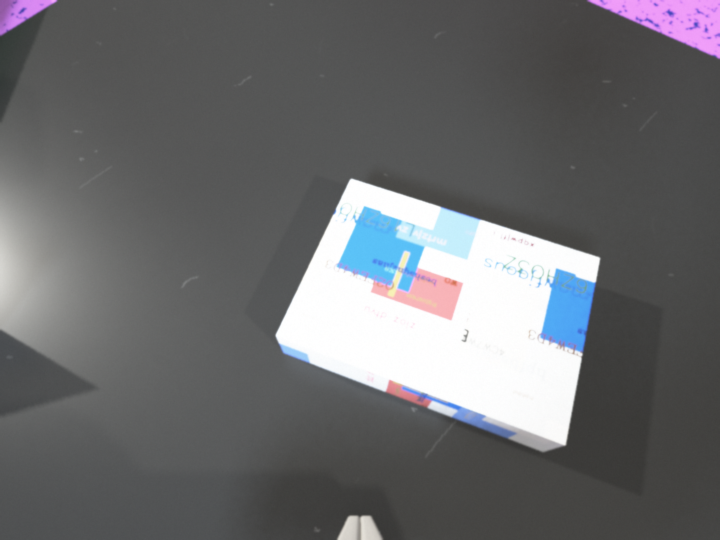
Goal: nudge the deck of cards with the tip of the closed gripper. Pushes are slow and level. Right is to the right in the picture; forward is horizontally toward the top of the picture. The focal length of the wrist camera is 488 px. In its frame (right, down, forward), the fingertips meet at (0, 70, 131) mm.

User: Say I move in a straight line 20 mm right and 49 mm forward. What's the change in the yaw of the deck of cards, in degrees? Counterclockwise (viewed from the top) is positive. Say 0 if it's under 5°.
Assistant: 0

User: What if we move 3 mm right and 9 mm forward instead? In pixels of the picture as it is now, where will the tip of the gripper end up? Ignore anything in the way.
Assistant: (371, 494)

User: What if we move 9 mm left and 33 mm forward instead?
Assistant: (330, 408)
